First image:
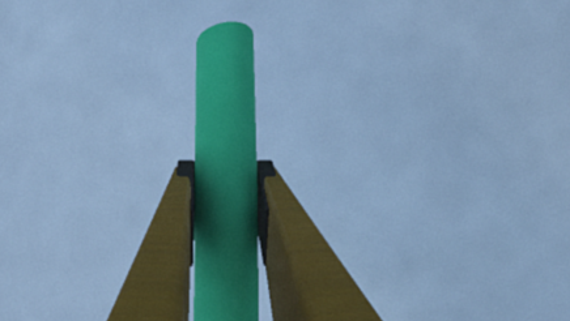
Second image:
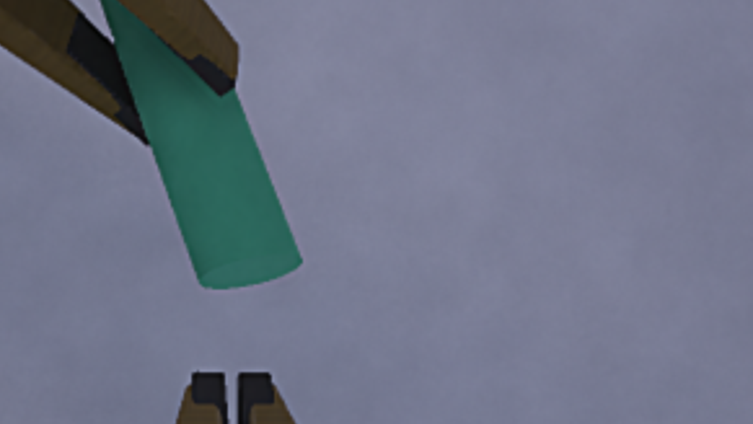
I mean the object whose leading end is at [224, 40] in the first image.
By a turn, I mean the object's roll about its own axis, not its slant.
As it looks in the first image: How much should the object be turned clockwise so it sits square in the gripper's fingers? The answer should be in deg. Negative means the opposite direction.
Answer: -13
